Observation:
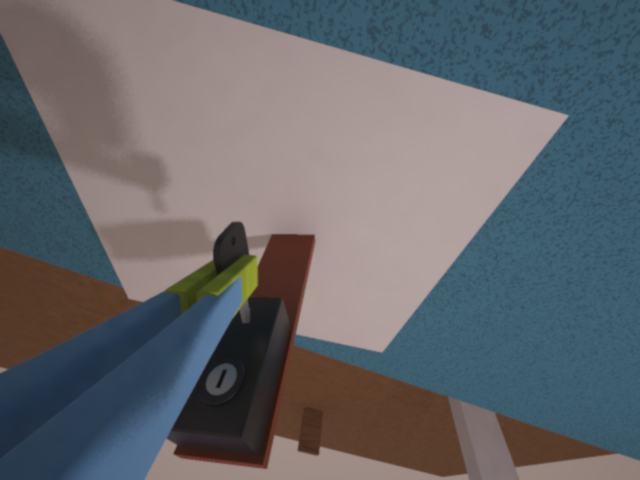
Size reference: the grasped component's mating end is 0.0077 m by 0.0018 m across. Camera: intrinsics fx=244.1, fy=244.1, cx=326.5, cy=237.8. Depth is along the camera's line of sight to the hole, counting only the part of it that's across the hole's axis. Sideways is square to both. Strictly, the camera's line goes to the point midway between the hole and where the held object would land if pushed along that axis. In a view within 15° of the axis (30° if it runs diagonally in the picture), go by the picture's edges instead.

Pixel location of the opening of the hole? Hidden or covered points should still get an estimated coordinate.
(221, 378)
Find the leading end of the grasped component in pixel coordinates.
(247, 321)
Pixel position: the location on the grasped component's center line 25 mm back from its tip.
(239, 284)
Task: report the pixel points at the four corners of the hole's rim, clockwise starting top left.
(223, 369), (227, 369), (220, 388), (215, 387)
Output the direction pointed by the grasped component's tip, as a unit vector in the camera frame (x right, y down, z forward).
[0.00, 0.88, 0.48]
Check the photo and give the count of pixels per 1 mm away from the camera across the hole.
1.9
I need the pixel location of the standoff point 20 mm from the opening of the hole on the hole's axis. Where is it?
(205, 357)
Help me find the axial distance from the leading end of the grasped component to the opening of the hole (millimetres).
6.6
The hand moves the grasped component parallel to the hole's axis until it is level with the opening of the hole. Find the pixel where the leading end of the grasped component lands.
(250, 328)
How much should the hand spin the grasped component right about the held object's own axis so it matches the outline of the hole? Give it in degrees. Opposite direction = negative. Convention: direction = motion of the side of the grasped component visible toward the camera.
-3
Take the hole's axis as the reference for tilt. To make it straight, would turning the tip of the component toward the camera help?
No
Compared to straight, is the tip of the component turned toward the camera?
Yes
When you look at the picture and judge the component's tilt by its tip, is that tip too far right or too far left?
The tip is too far left.
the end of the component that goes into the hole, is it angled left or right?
left
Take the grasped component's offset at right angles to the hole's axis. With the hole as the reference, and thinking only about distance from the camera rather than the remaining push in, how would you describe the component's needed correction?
Closer to the camera
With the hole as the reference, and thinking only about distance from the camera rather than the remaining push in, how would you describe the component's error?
Further from the camera than the target
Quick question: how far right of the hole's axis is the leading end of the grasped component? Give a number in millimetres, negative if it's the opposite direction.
22.3
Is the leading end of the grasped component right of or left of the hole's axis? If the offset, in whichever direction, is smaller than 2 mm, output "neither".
Right
